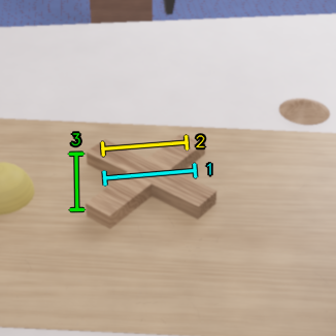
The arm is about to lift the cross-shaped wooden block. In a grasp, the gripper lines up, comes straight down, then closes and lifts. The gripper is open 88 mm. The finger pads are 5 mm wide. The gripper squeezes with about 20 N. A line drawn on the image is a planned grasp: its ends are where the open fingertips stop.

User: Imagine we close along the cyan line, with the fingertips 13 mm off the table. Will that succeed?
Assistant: Yes
